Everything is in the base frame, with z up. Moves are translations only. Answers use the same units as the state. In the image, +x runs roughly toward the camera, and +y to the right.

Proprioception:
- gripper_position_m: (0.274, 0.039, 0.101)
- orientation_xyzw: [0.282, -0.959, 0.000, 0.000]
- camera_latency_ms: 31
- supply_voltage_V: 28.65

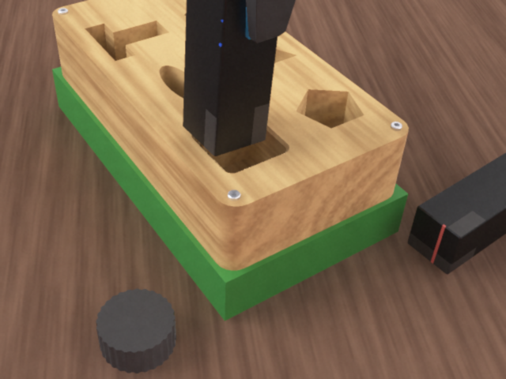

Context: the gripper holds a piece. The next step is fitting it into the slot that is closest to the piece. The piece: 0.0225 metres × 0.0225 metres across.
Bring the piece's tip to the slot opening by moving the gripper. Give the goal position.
(0.275, 0.045, 0.098)
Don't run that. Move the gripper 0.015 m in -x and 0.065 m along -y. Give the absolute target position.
(0.259, -0.026, 0.101)
